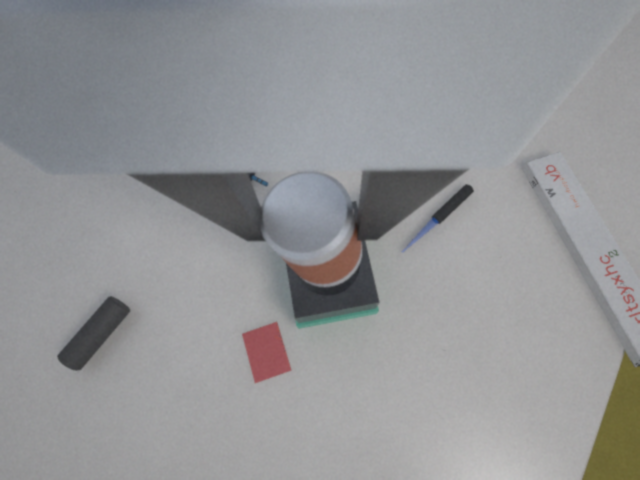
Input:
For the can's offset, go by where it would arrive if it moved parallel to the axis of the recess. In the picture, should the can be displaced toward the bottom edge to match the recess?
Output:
No
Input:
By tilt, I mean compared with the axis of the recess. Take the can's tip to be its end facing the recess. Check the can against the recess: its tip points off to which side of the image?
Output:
Right
